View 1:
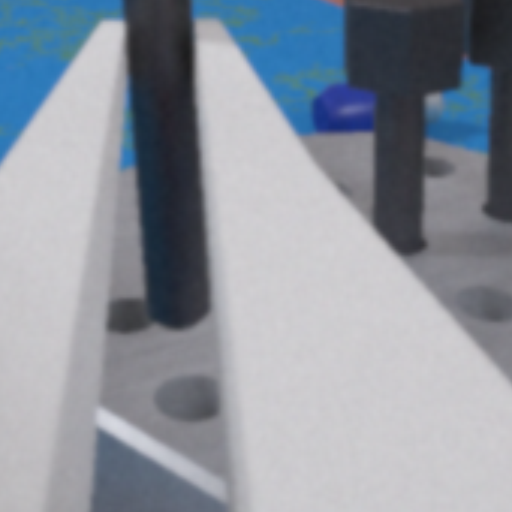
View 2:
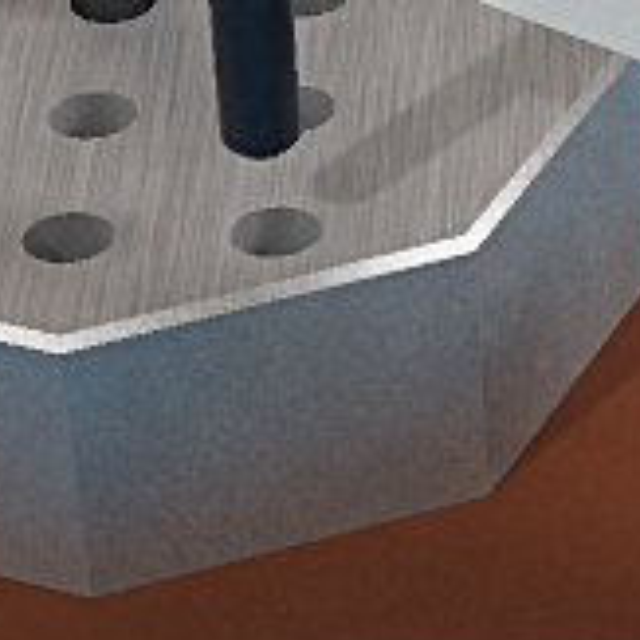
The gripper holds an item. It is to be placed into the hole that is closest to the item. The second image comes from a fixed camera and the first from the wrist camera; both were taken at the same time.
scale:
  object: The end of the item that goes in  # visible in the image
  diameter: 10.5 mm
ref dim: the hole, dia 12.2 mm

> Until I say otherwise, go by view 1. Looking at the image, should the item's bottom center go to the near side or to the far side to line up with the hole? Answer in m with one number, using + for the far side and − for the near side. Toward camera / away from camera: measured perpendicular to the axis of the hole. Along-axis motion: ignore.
0.0001
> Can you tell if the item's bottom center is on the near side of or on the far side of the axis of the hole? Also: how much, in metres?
near side, 0.0001 m
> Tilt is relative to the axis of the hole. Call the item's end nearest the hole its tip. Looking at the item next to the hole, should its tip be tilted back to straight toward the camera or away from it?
Its tip should be tilted back toward the camera.
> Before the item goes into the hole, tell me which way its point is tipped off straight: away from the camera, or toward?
Away
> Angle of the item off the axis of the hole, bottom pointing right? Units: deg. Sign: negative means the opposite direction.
3
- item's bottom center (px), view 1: [179, 318]
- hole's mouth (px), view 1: [191, 397]
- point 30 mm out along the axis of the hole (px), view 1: [188, 222]
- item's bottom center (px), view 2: [261, 145]
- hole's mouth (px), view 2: [275, 232]
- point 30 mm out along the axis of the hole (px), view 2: [256, 27]
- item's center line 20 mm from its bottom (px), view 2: [251, 10]
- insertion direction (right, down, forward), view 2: [0.06, 0.74, 0.67]
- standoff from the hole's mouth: 0.0139 m
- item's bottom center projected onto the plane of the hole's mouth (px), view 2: [270, 238]
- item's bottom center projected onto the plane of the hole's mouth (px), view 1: [181, 398]
